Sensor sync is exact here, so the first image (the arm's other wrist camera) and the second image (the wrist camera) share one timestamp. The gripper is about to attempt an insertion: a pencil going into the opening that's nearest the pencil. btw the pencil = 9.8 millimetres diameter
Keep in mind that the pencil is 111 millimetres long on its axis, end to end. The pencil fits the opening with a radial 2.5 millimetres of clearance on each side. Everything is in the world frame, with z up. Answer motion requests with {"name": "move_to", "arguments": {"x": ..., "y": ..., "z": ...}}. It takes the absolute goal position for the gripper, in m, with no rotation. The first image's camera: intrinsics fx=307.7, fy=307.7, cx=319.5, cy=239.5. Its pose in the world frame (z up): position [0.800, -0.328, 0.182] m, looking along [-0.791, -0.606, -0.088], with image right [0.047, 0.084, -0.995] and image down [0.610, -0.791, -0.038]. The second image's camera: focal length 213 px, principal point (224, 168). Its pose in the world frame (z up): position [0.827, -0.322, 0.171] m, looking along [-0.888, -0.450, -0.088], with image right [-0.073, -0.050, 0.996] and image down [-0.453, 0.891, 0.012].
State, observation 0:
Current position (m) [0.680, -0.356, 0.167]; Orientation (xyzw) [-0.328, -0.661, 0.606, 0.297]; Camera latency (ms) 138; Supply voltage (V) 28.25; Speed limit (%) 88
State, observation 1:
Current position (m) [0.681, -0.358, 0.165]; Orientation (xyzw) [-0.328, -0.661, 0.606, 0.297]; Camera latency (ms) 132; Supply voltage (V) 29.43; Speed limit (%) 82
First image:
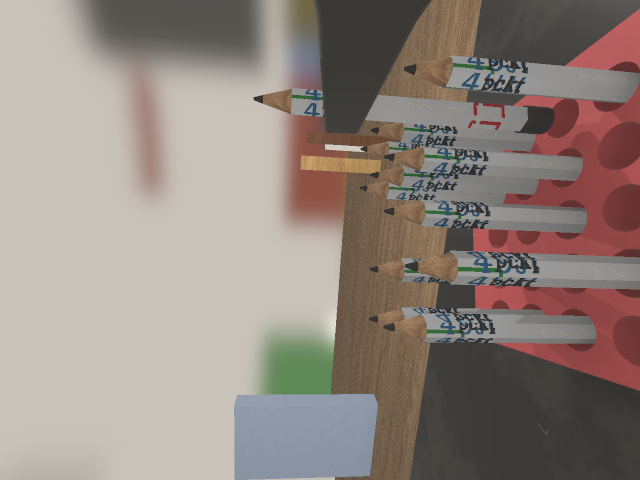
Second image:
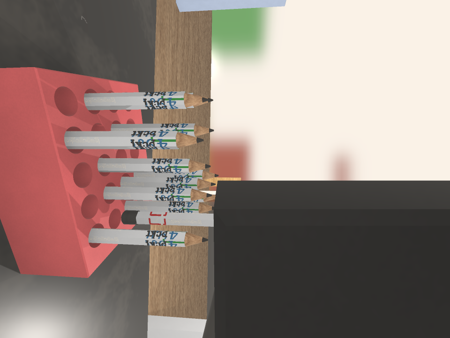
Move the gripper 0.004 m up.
{"name": "move_to", "arguments": {"x": 0.681, "y": -0.358, "z": 0.169}}
